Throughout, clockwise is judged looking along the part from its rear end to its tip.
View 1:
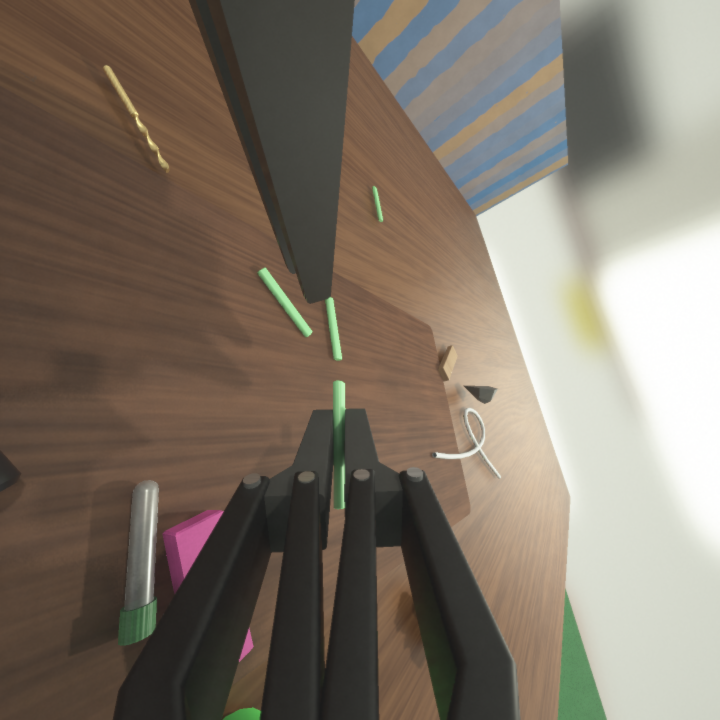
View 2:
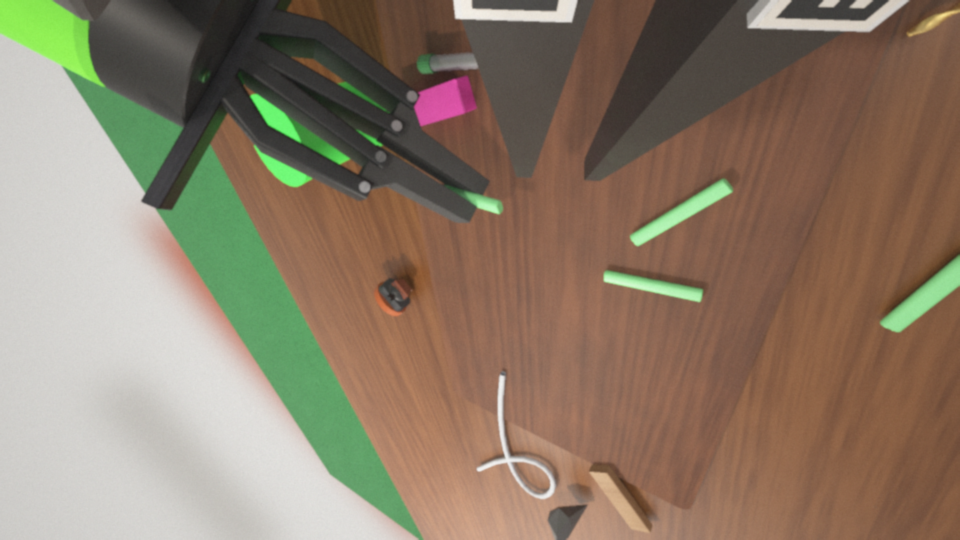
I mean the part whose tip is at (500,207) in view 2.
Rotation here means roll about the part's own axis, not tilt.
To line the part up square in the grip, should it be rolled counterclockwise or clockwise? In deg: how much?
18° clockwise
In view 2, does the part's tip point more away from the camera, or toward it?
Toward
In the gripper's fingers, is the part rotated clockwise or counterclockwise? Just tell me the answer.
Counterclockwise
